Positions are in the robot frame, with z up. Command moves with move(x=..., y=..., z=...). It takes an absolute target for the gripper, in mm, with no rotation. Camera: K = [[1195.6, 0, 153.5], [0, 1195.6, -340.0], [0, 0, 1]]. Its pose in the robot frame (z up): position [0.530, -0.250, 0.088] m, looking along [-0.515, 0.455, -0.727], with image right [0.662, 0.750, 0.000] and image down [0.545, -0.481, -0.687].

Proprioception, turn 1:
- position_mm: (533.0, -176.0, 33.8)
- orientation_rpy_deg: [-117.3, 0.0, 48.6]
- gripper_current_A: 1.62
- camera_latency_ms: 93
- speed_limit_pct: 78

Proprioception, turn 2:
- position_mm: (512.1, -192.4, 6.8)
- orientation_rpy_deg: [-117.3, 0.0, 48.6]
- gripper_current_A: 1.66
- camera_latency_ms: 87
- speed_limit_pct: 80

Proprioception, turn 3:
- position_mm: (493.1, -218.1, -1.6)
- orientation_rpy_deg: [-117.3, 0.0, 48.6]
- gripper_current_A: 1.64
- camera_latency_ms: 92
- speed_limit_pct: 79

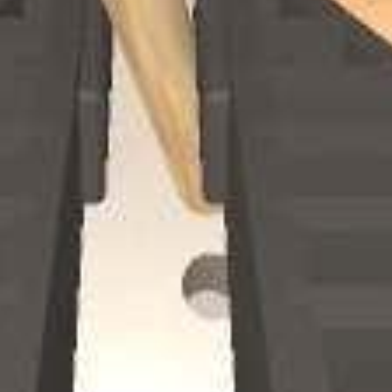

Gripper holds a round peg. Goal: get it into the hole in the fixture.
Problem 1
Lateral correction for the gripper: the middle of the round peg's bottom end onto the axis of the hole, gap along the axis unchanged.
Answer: move(x=495.2, y=-218.2, z=-1.6)
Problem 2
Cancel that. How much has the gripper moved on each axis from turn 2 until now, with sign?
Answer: (-19.0, -25.7, -8.4)
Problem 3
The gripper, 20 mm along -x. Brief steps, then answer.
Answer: Now at (493.1, -218.1, -1.6)
Move by (-20.0, 0.0, 0.0)
x: 493.1 - 20.0 = 473.1
y: -218.1 + 0.0 = -218.1
z: -1.6 + 0.0 = -1.6
So: move(x=473.1, y=-218.1, z=-1.6)
